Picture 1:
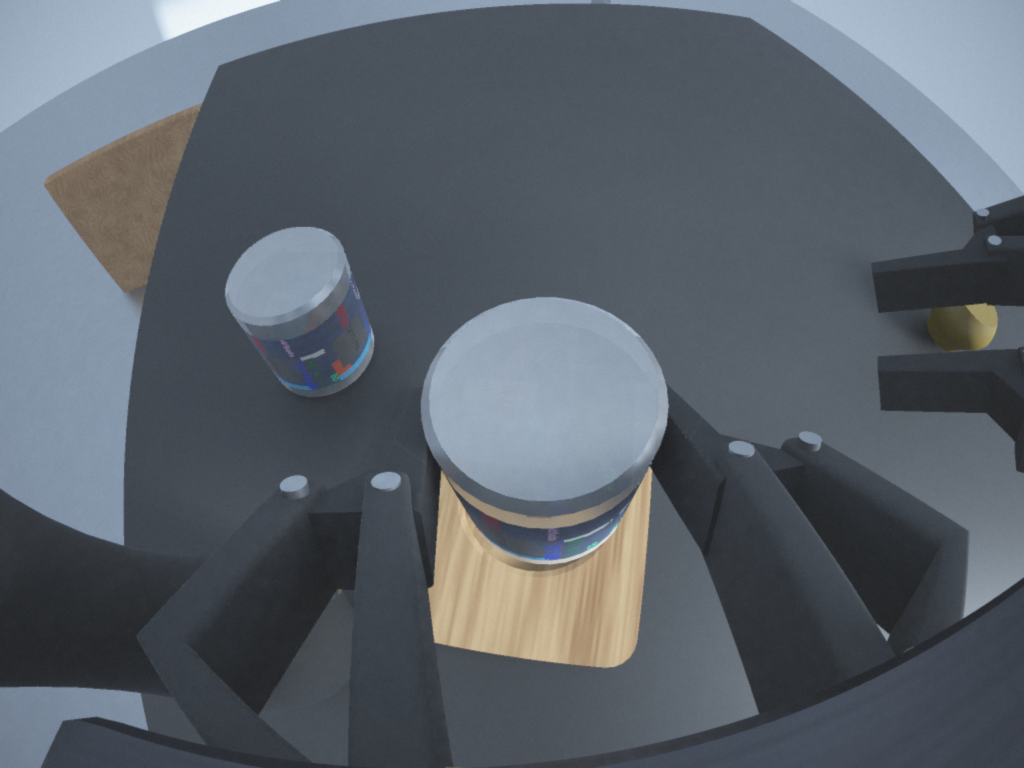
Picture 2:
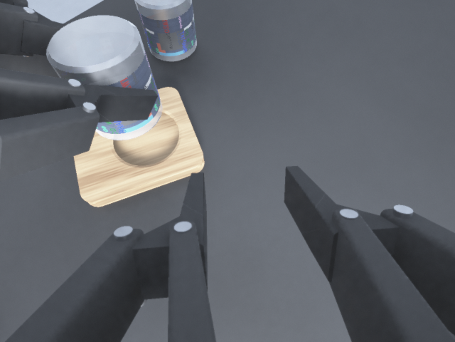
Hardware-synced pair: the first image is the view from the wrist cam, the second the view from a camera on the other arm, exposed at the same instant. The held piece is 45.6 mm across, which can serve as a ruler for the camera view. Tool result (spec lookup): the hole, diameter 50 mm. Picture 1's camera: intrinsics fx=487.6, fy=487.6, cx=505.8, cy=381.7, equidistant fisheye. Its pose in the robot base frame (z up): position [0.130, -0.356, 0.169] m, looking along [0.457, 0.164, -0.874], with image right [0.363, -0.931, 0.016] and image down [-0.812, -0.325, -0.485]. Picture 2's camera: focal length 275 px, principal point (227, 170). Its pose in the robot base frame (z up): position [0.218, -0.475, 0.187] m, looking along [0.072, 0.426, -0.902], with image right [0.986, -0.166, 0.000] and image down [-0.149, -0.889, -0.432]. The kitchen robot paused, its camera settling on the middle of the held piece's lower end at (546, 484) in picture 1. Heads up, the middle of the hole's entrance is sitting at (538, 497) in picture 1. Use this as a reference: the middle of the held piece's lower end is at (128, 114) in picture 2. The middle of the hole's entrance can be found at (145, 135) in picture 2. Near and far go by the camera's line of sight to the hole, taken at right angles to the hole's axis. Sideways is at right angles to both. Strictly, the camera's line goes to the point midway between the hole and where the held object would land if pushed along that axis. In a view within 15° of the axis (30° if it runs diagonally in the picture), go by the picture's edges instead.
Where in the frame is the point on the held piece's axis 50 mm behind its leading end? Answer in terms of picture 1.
(544, 397)
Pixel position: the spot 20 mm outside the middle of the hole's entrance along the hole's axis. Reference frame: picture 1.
(543, 479)
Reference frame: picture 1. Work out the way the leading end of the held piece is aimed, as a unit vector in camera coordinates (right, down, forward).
[0.08, 0.51, 0.86]
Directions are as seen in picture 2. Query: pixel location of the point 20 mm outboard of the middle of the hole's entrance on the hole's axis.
(138, 119)
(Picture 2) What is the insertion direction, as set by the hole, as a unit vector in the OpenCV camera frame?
[0.00, 0.43, 0.90]
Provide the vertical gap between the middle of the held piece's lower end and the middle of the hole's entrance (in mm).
29.0 mm
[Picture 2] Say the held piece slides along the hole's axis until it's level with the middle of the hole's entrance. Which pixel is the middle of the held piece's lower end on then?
(140, 138)
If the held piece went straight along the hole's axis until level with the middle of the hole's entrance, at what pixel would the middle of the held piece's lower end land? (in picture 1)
(538, 509)
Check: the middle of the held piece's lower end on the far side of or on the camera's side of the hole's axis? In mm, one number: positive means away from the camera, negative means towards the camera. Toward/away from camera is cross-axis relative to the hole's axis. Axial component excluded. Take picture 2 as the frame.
-0.2
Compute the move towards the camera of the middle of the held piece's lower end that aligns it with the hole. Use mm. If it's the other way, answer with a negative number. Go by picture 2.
-0.2
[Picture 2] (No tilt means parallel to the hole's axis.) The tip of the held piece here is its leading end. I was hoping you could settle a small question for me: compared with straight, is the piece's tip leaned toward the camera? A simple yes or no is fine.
Yes
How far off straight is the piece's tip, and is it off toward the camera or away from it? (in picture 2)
5.7°, toward the camera
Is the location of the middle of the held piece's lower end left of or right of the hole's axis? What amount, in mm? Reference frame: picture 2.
Left, 4.2 mm
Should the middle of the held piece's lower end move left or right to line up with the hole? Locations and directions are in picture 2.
Right
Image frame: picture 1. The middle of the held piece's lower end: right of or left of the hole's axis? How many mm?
Right, 1.4 mm
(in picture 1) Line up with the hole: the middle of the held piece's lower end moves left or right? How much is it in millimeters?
Left, 1.4 mm
